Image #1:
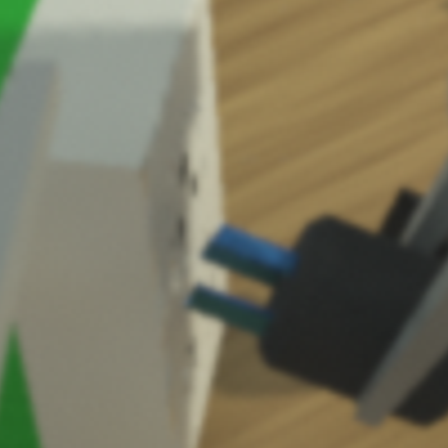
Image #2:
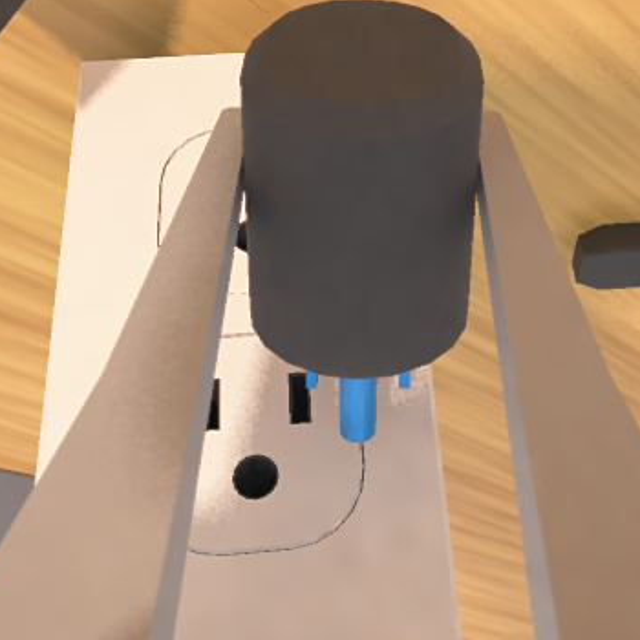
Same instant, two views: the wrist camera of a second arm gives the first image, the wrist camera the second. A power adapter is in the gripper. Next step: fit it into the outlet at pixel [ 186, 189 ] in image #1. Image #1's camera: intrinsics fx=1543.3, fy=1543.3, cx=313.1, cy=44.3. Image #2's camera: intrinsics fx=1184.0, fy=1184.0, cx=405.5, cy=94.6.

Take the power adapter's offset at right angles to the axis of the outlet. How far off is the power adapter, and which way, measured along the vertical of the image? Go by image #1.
12 mm toward the bottom
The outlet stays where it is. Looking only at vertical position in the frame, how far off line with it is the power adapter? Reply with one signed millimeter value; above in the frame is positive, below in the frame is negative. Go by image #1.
-12 mm
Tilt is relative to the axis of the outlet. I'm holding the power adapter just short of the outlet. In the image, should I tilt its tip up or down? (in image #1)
Down
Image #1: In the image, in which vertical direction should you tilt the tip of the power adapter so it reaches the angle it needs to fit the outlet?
Down
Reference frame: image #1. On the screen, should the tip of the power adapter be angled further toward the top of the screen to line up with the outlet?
No
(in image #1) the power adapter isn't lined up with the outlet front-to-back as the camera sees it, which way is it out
forward, toward the camera
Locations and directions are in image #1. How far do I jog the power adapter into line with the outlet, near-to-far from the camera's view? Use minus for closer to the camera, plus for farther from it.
+9 mm
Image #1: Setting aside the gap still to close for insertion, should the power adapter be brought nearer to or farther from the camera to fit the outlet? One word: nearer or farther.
farther
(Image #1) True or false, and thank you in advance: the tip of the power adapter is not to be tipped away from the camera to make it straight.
False
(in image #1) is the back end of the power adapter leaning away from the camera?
yes
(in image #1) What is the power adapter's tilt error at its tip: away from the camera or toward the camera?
The tip is off by 15° toward the camera.
